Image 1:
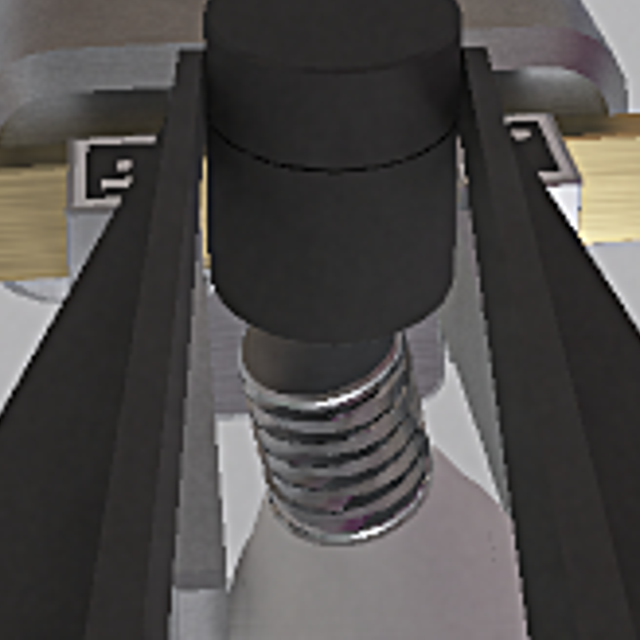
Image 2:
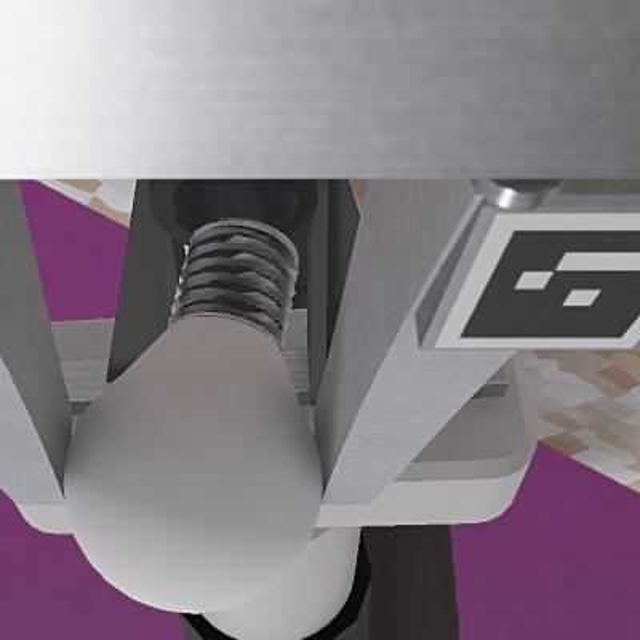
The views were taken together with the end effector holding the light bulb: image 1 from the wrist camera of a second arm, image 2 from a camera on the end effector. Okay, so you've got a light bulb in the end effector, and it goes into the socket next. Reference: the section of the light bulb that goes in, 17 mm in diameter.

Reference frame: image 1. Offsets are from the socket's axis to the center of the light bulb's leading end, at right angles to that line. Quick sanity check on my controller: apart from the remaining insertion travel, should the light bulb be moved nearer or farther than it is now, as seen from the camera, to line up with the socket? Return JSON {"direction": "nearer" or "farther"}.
{"direction": "farther"}

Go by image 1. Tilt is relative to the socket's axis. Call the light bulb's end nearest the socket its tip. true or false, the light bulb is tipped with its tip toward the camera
true

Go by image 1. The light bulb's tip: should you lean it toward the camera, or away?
away

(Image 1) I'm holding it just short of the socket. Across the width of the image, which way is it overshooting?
To the left.

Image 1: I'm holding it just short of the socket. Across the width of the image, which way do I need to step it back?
To the right.

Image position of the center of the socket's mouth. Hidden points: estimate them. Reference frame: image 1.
(331, 266)

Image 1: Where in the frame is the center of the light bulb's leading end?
(318, 337)

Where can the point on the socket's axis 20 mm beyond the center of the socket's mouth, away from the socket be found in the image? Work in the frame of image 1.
(330, 436)

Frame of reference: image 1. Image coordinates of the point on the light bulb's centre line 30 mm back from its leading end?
(374, 576)

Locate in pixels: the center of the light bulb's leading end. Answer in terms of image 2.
(244, 251)

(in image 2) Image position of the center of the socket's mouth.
(233, 206)

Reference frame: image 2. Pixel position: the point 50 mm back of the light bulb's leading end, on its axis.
(172, 573)

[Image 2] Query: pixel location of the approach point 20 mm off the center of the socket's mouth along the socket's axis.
(235, 327)

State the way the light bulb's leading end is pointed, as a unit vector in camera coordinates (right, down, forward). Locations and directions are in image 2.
[0.20, -0.91, 0.36]

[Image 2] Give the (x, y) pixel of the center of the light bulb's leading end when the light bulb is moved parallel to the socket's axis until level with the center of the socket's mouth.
(244, 224)

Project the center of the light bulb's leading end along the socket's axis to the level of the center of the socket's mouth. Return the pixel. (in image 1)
(319, 293)

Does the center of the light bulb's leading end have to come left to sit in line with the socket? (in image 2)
Yes

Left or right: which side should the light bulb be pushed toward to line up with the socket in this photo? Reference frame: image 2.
left
